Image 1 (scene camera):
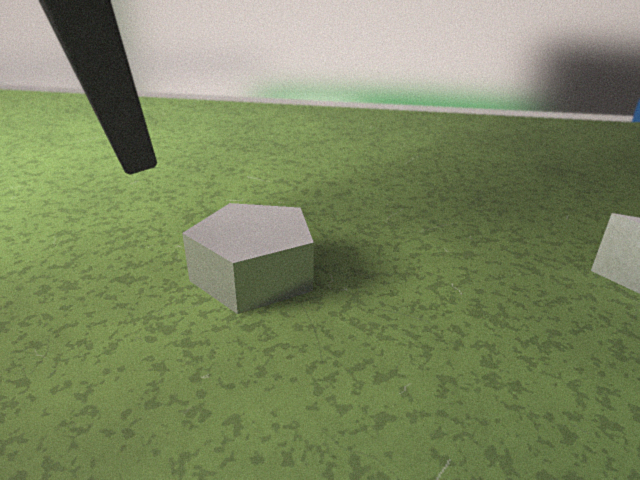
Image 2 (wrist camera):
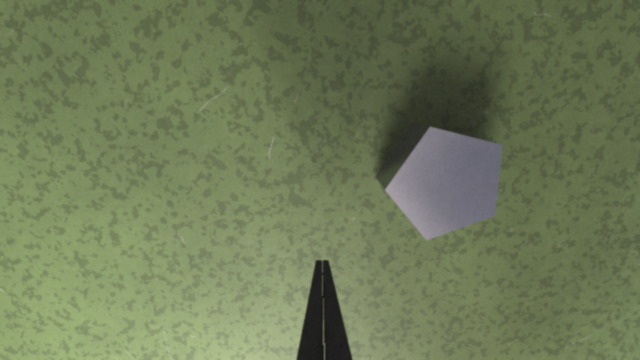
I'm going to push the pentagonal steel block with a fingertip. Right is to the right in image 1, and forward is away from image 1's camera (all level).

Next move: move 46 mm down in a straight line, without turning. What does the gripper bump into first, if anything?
The table
